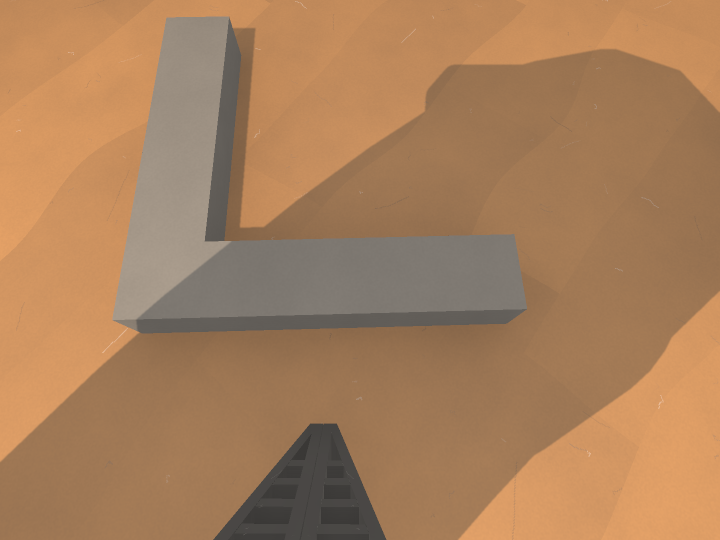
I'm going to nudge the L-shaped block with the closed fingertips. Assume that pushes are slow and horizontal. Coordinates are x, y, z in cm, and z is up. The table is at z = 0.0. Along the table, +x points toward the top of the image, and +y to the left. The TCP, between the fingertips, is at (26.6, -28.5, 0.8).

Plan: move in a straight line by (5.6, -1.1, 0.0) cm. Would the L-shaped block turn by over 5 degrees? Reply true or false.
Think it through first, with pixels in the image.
The push goes from (323, 444) to (360, 266).
In the image, it goes mostly up.
The center of mass is at (261, 213).
The push's line passes right of the center of mass.
Pushing up, right of the center of mass, turns it counterclockwise.
Answer: true
